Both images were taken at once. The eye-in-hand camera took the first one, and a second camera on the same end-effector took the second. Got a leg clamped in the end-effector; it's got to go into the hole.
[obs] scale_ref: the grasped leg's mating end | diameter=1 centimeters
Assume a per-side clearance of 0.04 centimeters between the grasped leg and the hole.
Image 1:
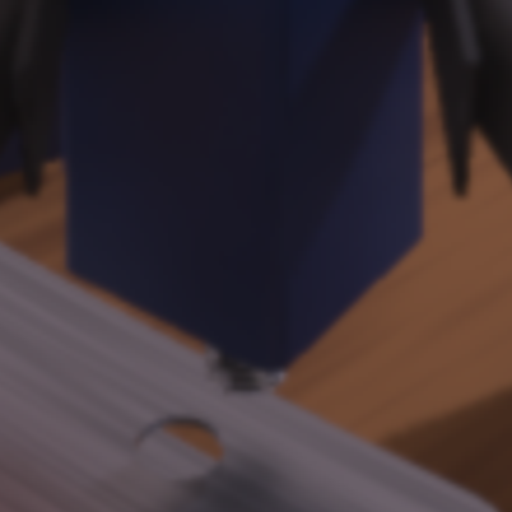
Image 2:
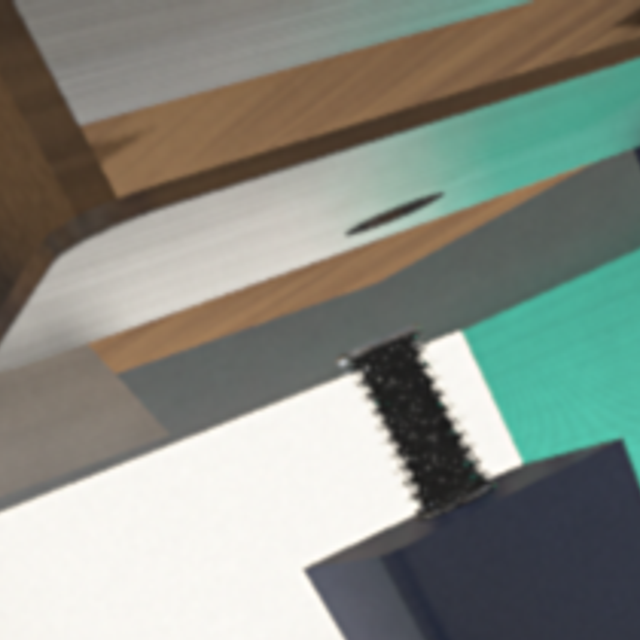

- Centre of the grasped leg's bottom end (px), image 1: (246, 369)

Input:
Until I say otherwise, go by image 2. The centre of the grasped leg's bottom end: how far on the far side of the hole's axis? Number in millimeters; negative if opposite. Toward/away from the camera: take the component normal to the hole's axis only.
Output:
5
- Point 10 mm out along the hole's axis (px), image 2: (439, 310)

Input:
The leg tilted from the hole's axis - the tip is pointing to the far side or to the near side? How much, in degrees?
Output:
0°
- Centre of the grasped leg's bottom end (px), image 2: (378, 341)
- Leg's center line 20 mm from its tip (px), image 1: (245, 241)
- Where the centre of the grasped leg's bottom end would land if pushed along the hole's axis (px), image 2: (332, 246)
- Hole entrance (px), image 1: (179, 447)
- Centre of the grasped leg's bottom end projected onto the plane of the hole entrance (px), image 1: (246, 428)
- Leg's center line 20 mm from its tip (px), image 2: (463, 515)

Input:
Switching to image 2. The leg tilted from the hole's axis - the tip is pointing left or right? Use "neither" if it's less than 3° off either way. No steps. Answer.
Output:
neither

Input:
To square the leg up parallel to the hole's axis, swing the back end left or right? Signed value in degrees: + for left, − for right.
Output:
0
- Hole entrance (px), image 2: (394, 214)

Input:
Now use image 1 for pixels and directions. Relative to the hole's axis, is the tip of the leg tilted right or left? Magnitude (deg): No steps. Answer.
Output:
0°
